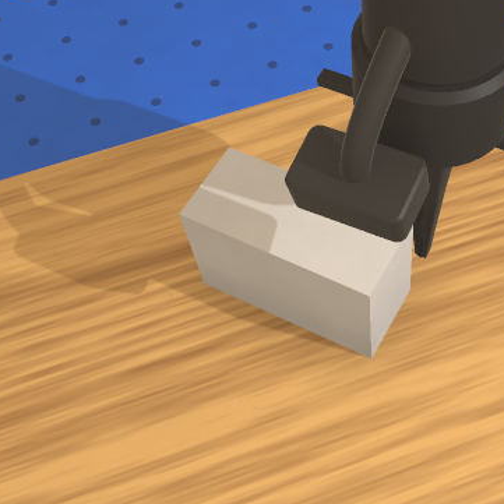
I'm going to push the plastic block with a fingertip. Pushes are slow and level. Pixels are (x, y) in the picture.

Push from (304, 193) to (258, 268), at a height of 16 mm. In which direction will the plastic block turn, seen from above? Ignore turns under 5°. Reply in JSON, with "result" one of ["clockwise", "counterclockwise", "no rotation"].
{"result": "counterclockwise"}
